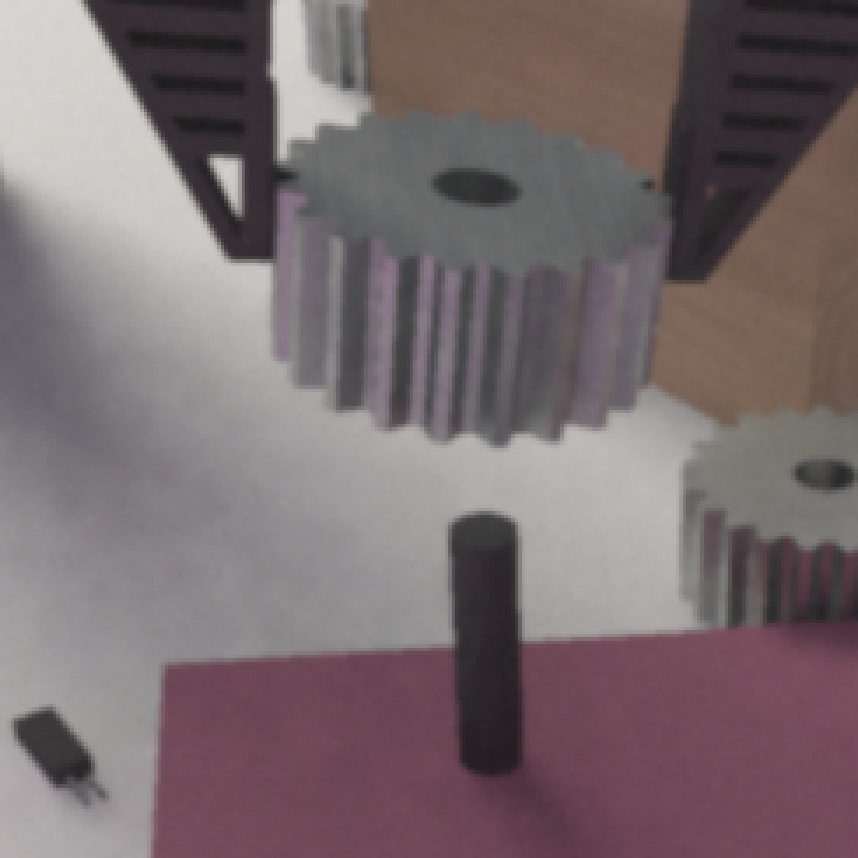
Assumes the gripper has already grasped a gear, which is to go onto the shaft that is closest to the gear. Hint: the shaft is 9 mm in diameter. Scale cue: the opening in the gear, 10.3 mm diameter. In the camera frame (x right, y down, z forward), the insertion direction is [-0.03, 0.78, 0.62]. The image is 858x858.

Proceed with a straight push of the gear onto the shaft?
Not yet. Swing the gear's upper end 7° left, pivoting on its leading end. Move the gear 1.8 mm right and 2.4 mm farther from the camera. Then guide it straight on.
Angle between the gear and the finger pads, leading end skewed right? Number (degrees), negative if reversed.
0
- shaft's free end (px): [483, 529]
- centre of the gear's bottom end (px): [462, 351]
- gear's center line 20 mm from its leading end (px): [476, 190]
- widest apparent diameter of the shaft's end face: 71 px
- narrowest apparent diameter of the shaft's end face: 37 px
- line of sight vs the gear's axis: 63°
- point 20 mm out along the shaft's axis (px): [478, 387]
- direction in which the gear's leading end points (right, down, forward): [-0.14, 0.77, 0.62]
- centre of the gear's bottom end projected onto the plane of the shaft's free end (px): [469, 540]
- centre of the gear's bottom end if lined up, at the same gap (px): [476, 341]
